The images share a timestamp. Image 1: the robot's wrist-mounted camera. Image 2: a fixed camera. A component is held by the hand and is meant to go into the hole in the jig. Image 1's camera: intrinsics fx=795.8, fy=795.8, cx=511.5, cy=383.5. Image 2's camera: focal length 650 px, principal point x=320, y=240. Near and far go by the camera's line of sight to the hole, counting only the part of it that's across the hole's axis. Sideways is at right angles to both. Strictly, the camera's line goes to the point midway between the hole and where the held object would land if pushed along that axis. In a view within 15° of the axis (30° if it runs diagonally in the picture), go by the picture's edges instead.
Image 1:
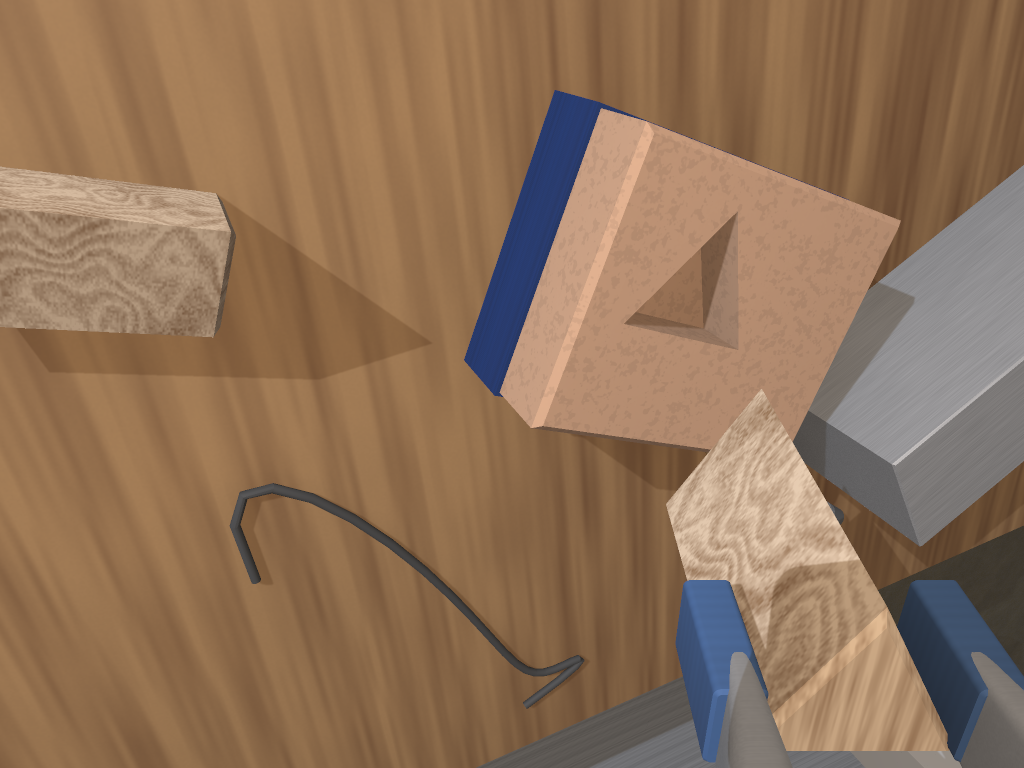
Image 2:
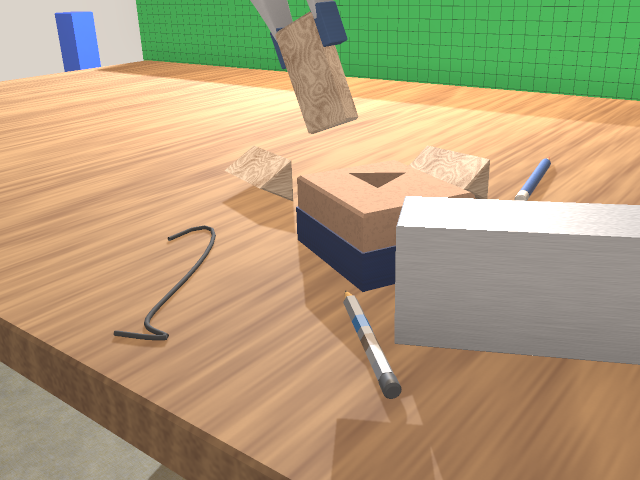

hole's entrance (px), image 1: x=701, y=296
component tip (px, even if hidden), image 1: x=746, y=464
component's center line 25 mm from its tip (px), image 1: x=783, y=545
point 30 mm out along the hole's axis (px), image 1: x=790, y=347
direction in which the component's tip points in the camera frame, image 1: [0.00, -0.47, 0.88]
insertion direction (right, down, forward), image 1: [-0.39, -0.42, 0.82]
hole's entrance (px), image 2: x=377, y=177
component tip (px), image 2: x=338, y=124
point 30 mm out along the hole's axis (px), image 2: x=377, y=127
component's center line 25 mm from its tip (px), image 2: x=324, y=81
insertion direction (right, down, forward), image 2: [0.03, 0.92, 0.38]
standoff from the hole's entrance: 34.2 mm
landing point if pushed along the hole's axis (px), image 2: x=339, y=183
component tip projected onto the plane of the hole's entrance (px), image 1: x=655, y=391
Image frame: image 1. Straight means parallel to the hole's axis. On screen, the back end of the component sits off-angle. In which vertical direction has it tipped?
Down
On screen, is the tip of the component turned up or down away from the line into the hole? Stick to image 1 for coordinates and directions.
up
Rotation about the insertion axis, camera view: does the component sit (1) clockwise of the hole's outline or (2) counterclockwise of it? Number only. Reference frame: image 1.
2
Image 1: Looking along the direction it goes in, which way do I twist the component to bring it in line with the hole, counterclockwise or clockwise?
Twist it 21° clockwise.
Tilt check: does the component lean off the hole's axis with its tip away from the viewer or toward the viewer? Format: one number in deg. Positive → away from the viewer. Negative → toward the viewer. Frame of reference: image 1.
+18
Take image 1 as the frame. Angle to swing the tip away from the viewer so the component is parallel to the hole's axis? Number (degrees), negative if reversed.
-18
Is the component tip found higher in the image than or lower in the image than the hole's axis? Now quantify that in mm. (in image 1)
lower, 23.9 mm
